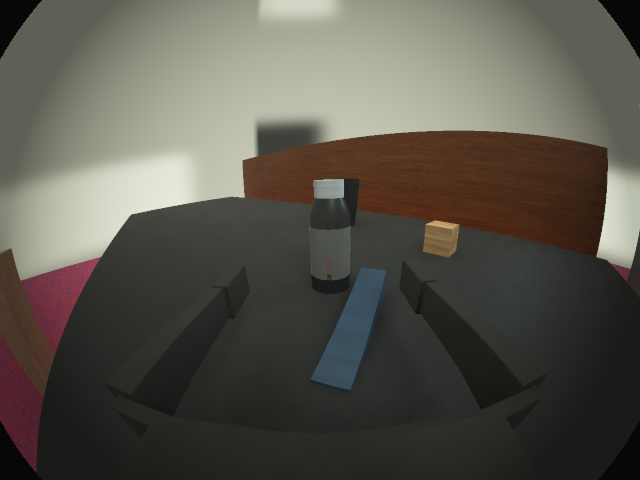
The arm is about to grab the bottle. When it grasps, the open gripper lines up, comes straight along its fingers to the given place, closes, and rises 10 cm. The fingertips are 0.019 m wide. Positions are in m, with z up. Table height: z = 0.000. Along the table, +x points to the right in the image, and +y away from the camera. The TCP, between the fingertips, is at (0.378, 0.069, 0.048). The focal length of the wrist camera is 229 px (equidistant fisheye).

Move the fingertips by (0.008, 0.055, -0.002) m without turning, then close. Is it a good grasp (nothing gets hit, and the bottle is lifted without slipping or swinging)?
No

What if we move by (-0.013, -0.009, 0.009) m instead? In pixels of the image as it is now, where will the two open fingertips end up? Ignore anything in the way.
(222, 270) and (386, 267)

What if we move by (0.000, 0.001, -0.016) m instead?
(251, 298) and (397, 294)
